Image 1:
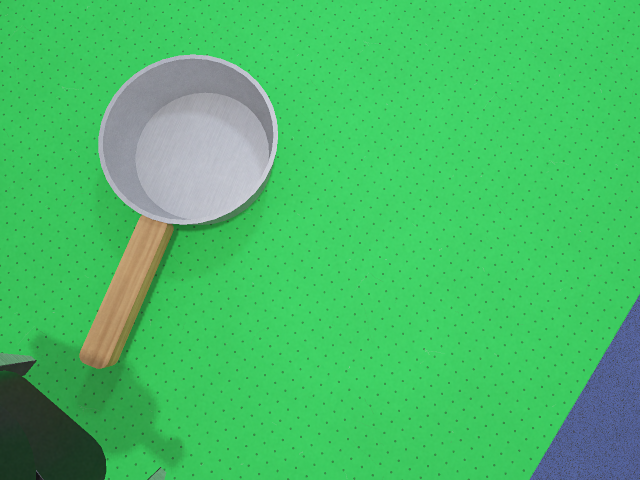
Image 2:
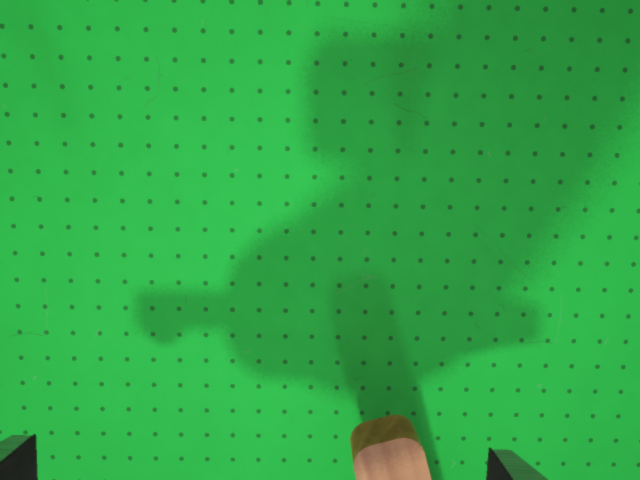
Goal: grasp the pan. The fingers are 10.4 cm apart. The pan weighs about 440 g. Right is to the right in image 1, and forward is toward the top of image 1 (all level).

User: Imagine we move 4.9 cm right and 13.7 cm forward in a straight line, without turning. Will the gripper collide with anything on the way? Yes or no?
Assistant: No
